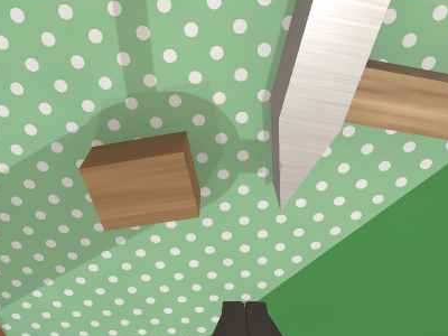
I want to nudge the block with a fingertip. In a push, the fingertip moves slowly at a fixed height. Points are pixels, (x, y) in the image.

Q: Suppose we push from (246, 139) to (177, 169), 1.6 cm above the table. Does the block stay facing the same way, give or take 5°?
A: Yes.
